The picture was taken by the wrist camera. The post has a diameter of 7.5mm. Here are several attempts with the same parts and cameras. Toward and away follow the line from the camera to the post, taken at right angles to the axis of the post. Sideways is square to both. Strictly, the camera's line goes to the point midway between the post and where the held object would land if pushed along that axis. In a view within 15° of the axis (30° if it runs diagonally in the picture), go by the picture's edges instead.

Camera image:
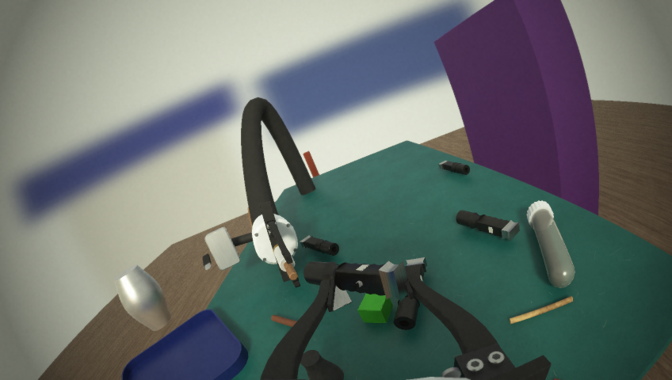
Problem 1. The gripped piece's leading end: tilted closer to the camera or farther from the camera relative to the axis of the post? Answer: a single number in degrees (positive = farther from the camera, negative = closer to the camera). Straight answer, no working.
3

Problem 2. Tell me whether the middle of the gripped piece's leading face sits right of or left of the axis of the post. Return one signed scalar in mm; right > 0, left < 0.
14.7

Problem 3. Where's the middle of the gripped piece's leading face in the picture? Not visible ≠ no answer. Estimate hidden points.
x=312, y=272

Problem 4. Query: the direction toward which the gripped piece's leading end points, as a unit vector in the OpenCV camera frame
[-0.70, 0.16, 0.69]

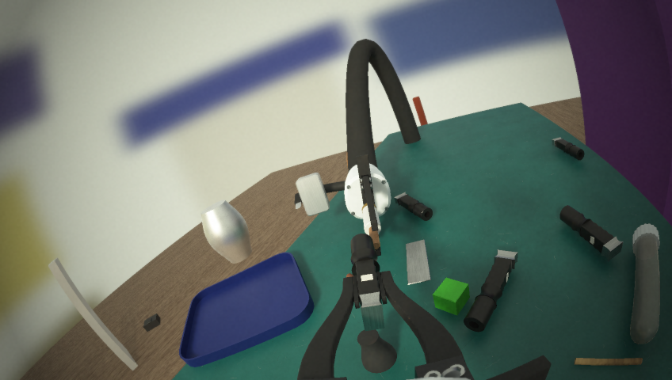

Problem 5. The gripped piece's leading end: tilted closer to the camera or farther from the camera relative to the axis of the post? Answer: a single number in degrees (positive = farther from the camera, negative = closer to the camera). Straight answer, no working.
1

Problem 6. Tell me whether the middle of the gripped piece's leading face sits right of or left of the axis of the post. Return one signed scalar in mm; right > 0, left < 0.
-10.6

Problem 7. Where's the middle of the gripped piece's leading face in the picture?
x=361, y=243

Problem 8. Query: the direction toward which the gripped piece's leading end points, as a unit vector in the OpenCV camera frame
[0.00, -0.33, 0.94]

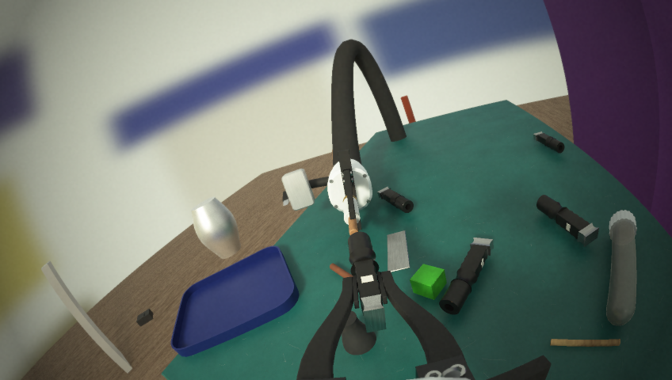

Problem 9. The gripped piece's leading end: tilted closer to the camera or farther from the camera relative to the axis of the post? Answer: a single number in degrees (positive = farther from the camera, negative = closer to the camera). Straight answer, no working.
-2

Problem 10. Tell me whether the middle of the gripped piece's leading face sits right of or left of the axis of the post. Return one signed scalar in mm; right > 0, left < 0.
3.4

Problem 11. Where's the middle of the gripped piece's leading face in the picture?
x=359, y=241

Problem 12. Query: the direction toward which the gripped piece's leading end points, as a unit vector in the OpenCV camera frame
[-0.04, -0.38, 0.92]
